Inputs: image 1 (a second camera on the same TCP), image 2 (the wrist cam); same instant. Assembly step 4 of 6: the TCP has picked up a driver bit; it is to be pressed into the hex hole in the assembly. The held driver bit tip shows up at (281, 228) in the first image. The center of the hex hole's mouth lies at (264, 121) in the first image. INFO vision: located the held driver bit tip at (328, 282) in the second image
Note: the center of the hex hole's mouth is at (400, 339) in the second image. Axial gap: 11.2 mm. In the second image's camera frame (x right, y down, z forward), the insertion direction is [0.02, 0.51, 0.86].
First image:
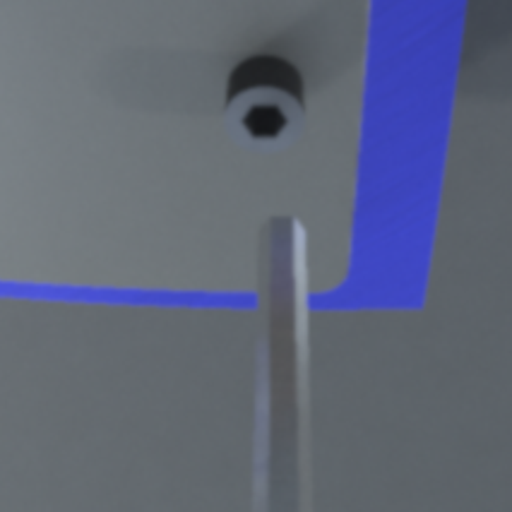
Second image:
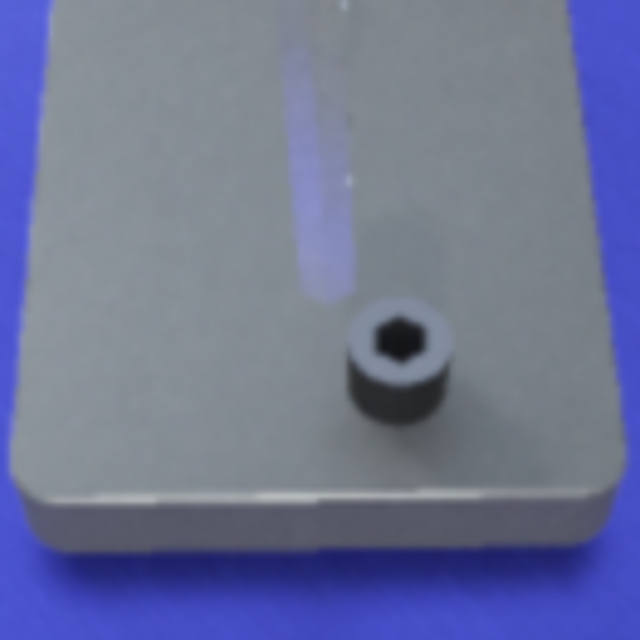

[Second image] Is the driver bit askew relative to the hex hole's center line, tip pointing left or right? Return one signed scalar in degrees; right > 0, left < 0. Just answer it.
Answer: 2.5
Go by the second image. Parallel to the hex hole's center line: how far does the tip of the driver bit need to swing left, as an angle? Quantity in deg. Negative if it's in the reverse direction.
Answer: 2.5
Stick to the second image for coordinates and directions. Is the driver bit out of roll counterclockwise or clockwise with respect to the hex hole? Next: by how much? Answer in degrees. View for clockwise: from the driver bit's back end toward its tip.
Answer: Clockwise, 0.5°
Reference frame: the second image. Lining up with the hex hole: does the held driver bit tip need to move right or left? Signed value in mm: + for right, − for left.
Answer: 6.3
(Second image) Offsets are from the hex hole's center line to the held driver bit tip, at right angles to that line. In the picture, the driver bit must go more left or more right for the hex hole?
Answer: More right
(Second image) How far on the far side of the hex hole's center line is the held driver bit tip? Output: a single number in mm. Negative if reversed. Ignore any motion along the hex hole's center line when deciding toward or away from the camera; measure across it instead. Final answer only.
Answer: -2.5
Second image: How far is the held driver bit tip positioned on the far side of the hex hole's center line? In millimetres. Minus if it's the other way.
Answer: -2.5
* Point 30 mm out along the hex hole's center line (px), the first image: (260, 311)
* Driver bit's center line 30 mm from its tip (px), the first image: (282, 460)
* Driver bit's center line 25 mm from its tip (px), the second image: (314, 64)
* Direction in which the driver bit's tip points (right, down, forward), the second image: [0.06, 0.51, 0.86]
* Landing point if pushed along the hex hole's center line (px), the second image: (327, 359)
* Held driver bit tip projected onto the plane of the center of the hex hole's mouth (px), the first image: (281, 166)
